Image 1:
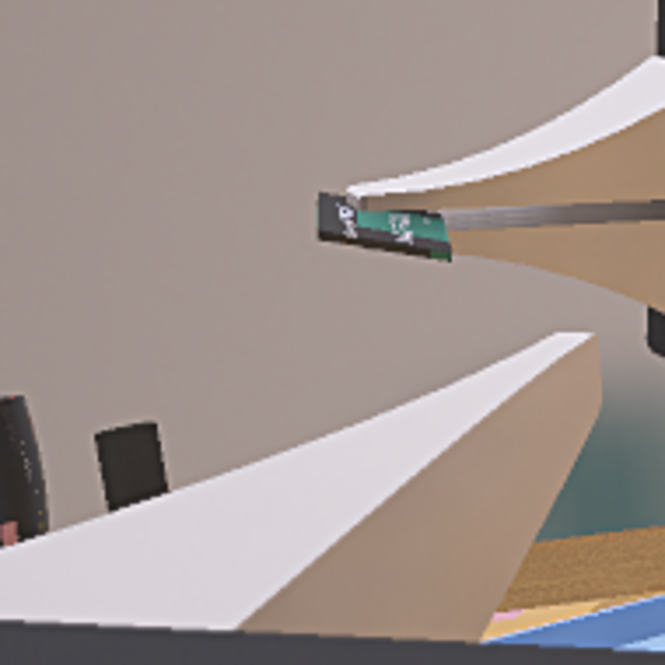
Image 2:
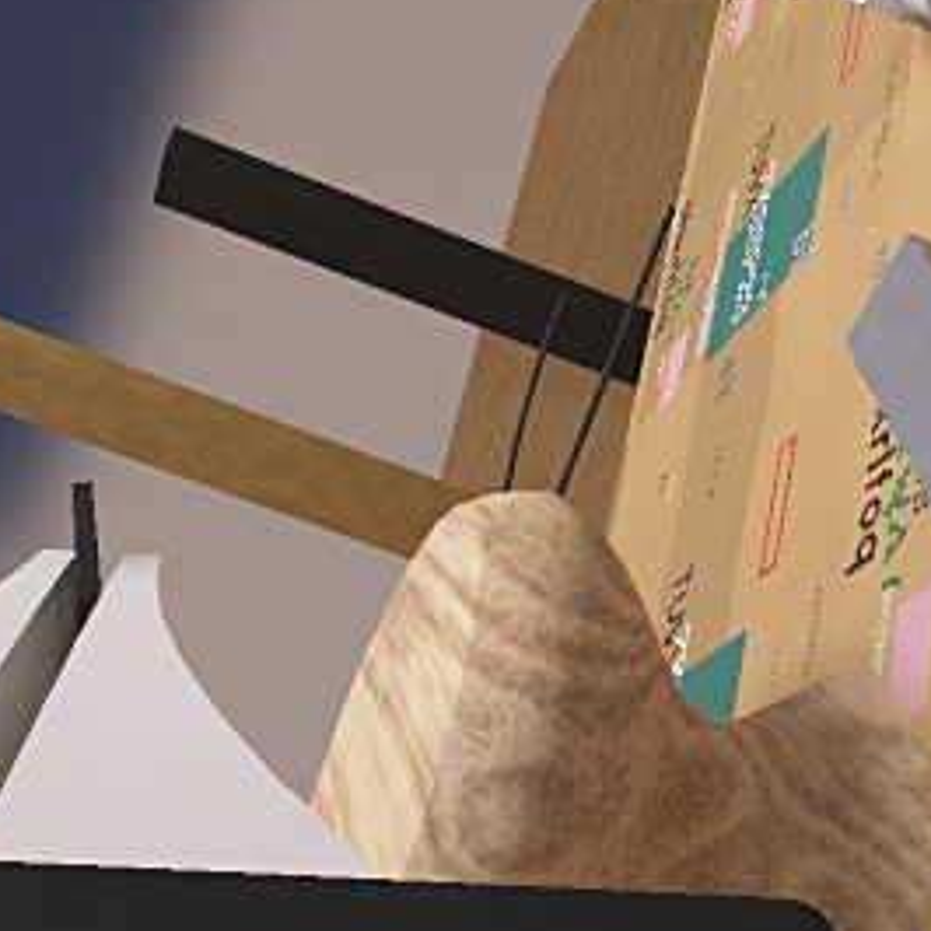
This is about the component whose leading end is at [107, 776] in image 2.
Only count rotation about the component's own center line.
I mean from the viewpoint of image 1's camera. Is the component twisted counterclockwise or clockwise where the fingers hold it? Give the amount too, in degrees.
clockwise, 10.5°

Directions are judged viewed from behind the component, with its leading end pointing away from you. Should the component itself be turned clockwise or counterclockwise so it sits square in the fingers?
clockwise
